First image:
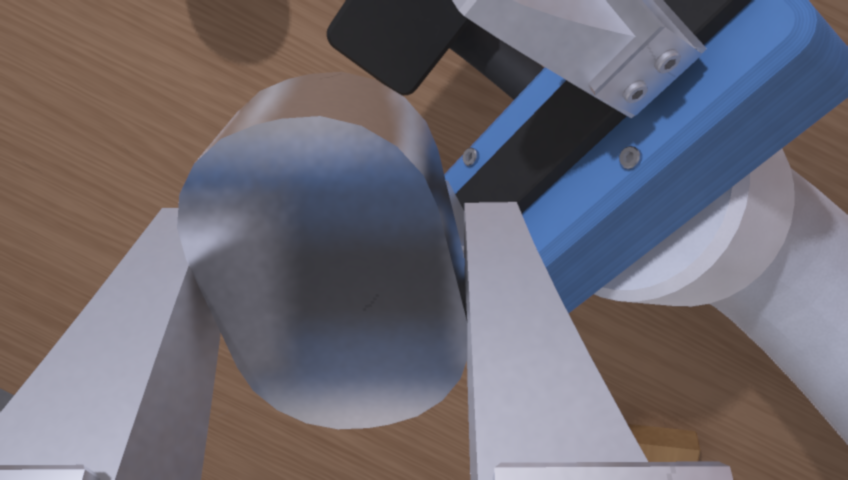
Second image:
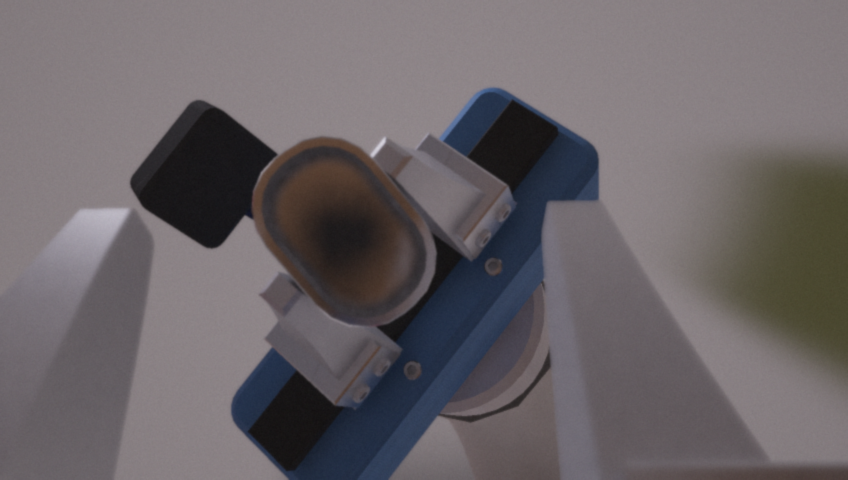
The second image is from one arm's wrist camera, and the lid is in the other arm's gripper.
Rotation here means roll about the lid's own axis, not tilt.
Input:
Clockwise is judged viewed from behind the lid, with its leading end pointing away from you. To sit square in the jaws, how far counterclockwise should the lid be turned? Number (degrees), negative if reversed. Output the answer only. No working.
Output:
-12

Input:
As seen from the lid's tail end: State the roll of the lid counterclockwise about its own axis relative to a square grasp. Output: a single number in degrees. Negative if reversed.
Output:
12

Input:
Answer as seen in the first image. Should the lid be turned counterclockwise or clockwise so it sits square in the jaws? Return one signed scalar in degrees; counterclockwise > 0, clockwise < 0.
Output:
-12
